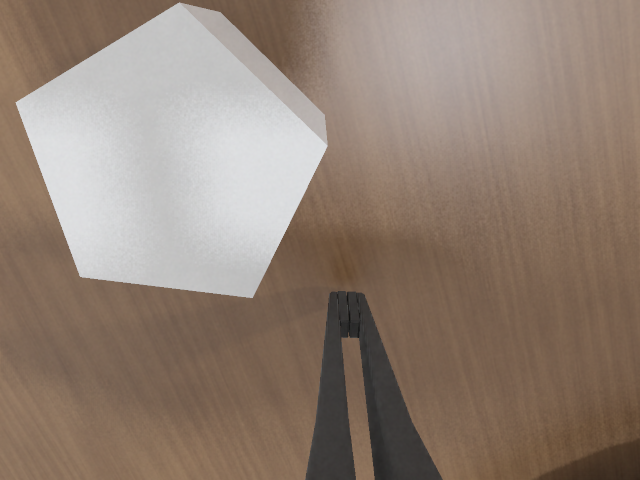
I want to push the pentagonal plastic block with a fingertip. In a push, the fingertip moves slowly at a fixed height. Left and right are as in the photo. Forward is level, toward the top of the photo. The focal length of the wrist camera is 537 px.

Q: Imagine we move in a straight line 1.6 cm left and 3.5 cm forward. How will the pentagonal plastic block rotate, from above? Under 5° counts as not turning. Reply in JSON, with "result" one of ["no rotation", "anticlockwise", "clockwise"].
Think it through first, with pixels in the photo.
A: The push goes from (346, 298) to (281, 168).
In the photo, it goes mostly up.
The center of mass is at (195, 151). Projected to the push's height, it's at (207, 139).
The push's line passes right of the center of mass.
Pushing up, right of the center of mass, turns it counterclockwise.
Answer: {"result": "anticlockwise"}
